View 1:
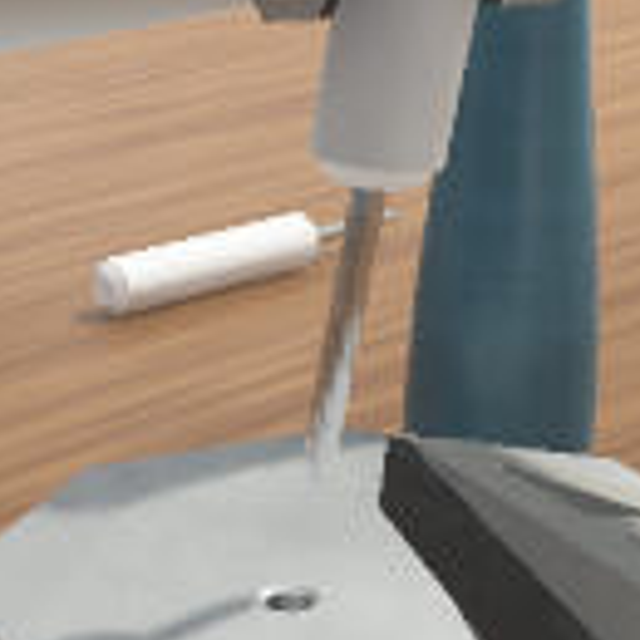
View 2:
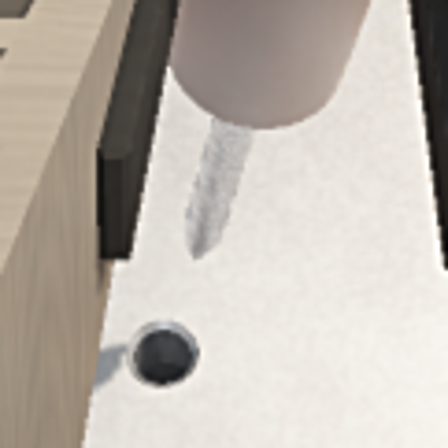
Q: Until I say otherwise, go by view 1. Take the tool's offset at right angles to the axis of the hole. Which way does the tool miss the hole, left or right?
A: right

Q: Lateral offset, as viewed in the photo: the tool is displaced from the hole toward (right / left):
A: Right

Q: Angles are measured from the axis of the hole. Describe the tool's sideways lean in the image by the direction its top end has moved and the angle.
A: Right, 8.7°

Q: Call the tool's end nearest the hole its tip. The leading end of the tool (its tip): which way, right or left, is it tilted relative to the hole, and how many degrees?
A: Left, 8.7°

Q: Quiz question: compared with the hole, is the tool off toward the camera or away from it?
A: Away from it

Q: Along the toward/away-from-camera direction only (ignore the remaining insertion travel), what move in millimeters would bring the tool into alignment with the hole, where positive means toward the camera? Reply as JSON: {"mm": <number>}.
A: {"mm": 4.2}
